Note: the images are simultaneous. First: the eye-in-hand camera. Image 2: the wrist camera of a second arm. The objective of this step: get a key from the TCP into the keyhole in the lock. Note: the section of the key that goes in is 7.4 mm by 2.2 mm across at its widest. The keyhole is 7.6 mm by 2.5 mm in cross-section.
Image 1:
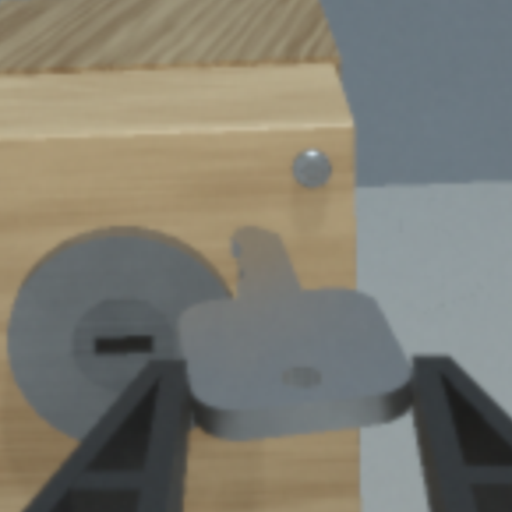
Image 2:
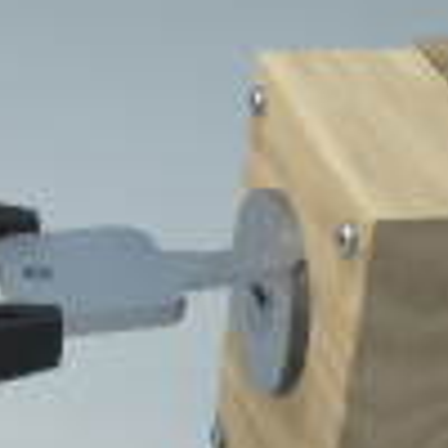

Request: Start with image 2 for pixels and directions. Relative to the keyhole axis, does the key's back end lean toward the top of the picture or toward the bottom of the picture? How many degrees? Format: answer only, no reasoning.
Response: down, 3 degrees
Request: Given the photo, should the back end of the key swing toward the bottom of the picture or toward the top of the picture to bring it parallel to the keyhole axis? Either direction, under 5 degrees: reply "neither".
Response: neither
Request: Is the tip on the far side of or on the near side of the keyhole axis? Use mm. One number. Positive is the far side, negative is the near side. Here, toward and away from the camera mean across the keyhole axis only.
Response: -21.4
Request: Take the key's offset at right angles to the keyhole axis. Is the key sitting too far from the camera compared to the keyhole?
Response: No
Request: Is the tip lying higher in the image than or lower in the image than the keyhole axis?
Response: higher
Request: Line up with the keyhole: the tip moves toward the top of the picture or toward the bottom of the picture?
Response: down
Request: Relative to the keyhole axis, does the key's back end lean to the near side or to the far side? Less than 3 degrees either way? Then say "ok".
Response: near side
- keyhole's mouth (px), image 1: (123, 345)
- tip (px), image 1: (246, 234)
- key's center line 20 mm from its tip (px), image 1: (273, 312)
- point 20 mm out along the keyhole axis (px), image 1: (113, 437)
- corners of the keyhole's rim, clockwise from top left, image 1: (93, 337), (152, 335), (153, 352), (94, 354)
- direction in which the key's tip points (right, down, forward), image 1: [-0.10, -0.19, 0.98]
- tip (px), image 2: (301, 258)
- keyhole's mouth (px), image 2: (258, 292)
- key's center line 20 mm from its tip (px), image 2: (158, 272)
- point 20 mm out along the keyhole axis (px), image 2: (123, 299)
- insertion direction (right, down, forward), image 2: [0.98, -0.05, 0.17]
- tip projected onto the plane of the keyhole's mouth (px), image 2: (303, 258)
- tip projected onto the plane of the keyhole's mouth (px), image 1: (246, 233)
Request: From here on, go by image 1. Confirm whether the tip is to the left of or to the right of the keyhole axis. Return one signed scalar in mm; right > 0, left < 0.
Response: +15.3
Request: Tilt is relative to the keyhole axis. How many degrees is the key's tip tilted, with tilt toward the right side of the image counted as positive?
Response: -6°
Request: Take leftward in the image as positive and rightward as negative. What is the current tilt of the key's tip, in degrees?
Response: 6°
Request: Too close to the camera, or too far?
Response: Too close.
